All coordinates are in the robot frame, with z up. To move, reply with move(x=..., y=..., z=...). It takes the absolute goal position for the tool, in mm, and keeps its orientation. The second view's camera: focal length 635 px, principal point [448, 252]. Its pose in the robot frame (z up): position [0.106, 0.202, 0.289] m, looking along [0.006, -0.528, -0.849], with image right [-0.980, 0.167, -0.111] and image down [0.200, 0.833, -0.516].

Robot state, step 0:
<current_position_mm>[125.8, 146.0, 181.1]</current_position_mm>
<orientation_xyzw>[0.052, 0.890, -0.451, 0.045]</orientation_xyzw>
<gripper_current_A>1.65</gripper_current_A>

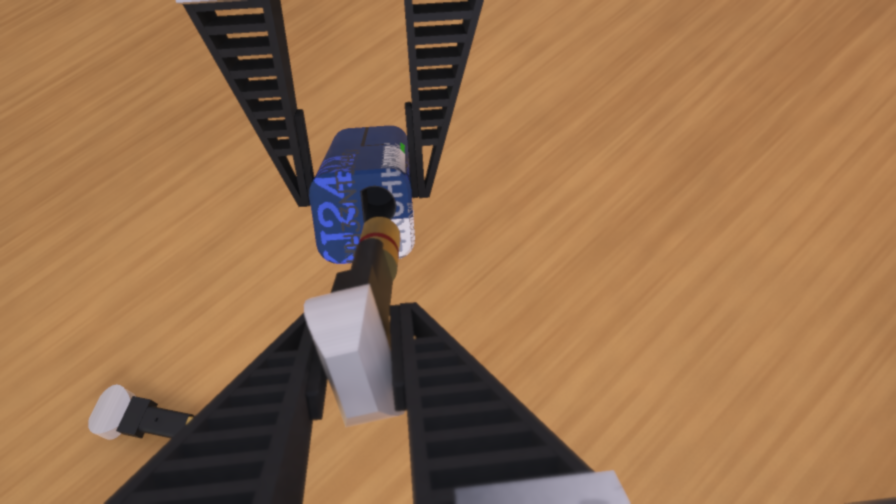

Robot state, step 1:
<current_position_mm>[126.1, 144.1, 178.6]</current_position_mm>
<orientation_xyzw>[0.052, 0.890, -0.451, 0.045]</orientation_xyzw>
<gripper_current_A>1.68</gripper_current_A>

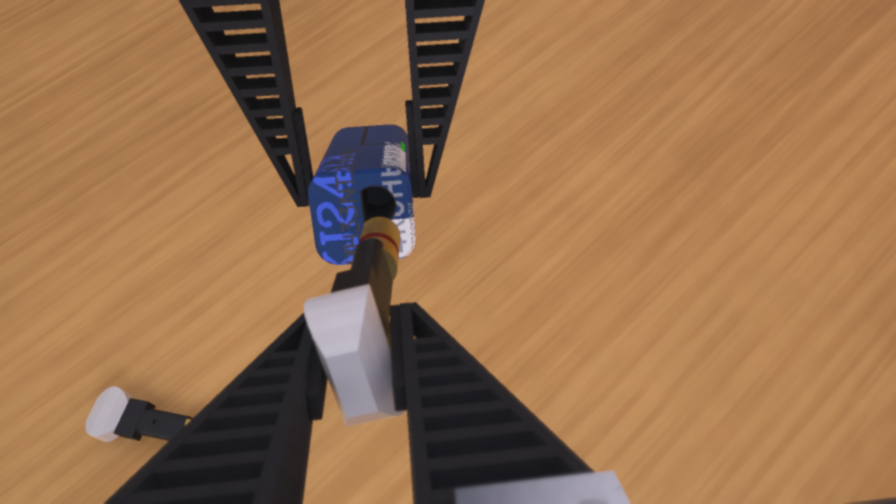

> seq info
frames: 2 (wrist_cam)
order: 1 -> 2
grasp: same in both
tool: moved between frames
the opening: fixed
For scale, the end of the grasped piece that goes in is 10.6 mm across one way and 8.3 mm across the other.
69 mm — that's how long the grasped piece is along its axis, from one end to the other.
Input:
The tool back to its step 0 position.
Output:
move(x=125.8, y=146.0, z=181.1)
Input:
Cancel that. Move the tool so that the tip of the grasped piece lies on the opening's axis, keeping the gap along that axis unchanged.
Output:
move(x=127.0, y=141.6, z=182.0)
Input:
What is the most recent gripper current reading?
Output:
1.68 A
